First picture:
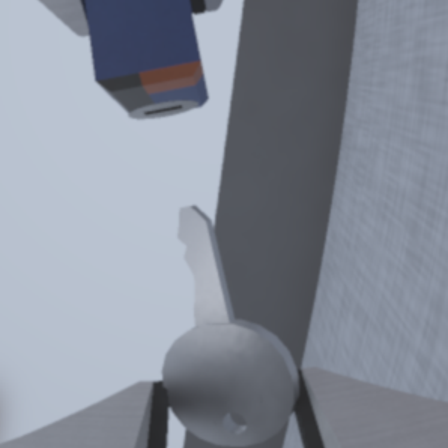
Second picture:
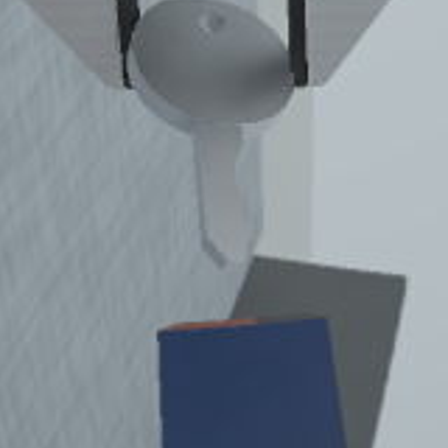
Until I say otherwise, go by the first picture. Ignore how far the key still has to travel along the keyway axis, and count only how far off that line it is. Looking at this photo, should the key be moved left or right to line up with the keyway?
It should be moved left.
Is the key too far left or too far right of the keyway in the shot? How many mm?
Right, 1.0 mm
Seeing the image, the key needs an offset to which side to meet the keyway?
The left
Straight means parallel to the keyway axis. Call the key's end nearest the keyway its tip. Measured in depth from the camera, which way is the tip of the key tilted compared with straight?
Away from the camera
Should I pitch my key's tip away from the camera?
No.
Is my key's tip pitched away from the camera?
Yes.
